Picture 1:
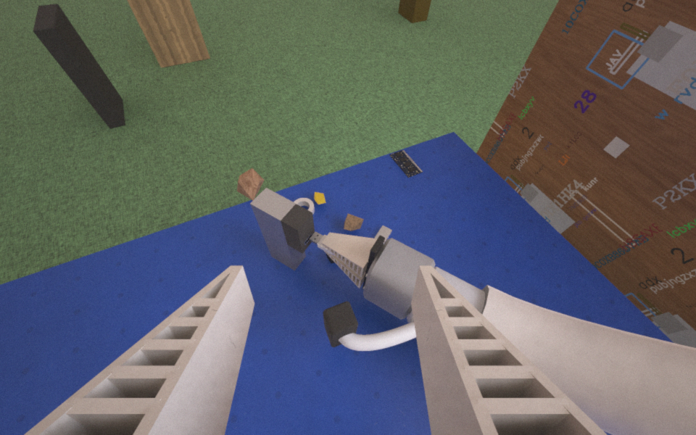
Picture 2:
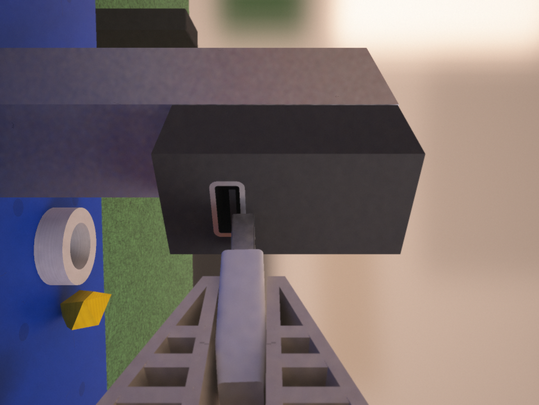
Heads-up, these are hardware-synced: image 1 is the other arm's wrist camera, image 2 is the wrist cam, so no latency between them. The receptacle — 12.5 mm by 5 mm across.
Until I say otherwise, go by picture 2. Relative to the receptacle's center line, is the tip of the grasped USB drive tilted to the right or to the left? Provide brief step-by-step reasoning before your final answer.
Tip at (244, 235)
30 mm back along its center line: (242, 362)
If it were straight, that would be at (235, 362)
The difference has a component of 7.3 px to the right
At about 6.42 px/mm, that's 7.3 / 6.42 = 1.1 mm
Its rear end leans asin(1.1 / 30) = 2° that way, so its tip points to the left
=> left

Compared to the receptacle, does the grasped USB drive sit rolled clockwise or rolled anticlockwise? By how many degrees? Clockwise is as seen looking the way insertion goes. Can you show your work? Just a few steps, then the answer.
Across its tip, its midline runs from (233, 235) to (254, 235)
Matched to the receptacle, that would run from (233, 235) to (254, 235)
So it's rolled about 0°
=> 0°

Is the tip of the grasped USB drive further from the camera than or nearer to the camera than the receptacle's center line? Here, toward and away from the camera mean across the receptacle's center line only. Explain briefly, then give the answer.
Picture 2: tip at (244, 235), receptacle at (228, 210)
Picture 1: tip at (312, 236), receptacle at (308, 239)
Let g be the gap along the axis, d the offset away from picture 2's camera, and s the offset to the right in picture 2
s ≈ 3.8 mm
In picture 2 it looks 4.8 mm out along the axis: 0.62 g + 0.79 d - 0.03 s = 4.8
In picture 1 it looks 2.1 mm out along the axis: 0.94 g + 0.17 d - 0.3 s = 2.1
Solving: g = 2.7 mm, d = 4.1 mm
=> further
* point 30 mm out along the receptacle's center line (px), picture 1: (330, 251)
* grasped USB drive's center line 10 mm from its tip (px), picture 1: (319, 239)
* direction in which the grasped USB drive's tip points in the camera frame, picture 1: [-0.86, -0.42, 0.30]
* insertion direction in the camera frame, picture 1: [-0.86, -0.44, 0.27]
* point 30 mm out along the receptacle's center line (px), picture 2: (214, 329)
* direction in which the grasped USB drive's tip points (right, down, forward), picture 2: [-0.04, -0.60, 0.80]
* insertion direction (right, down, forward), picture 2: [0.00, -0.60, 0.80]
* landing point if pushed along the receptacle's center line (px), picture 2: (244, 227)
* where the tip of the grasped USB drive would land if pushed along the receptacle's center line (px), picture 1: (310, 234)
